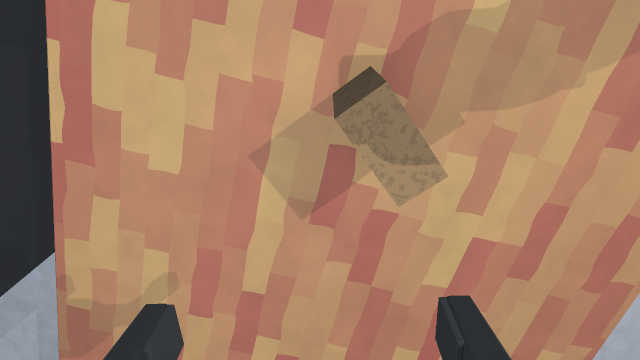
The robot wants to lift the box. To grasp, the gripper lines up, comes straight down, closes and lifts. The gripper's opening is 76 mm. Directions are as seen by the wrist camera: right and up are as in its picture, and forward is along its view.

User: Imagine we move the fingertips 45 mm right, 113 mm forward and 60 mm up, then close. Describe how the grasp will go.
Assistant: It's held firmly, and lifts cleanly.

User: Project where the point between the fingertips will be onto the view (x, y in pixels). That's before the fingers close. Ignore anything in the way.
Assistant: (388, 149)

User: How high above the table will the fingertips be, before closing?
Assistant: 80 mm
